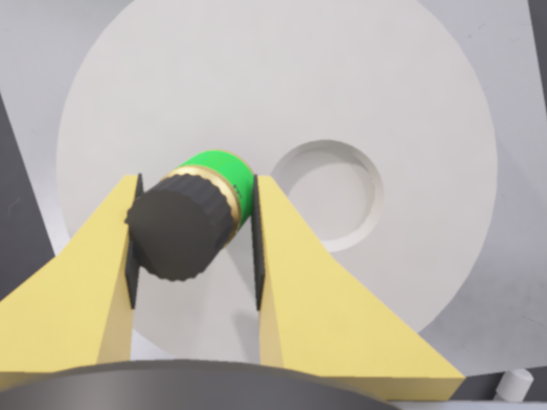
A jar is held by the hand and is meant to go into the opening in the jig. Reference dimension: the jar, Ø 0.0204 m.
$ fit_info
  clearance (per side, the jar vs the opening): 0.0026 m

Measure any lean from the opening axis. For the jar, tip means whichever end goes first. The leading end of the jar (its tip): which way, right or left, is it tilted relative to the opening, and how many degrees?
Right, 8°
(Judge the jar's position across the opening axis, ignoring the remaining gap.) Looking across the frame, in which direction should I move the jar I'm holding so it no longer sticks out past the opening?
To the right.
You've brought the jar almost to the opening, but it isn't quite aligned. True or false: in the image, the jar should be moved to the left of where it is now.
False
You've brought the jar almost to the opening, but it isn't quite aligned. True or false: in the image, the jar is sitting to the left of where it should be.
True
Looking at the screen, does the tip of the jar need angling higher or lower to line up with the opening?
Lower
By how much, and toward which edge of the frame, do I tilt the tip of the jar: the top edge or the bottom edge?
5° toward the bottom edge
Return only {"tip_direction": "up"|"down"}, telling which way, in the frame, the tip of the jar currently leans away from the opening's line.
{"tip_direction": "up"}
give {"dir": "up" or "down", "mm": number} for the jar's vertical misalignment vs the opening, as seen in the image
{"dir": "up", "mm": 3}
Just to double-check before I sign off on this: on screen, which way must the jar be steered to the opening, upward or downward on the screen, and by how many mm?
Downward, 3 mm
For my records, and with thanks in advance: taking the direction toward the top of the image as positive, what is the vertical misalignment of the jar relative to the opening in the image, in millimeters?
+3 mm
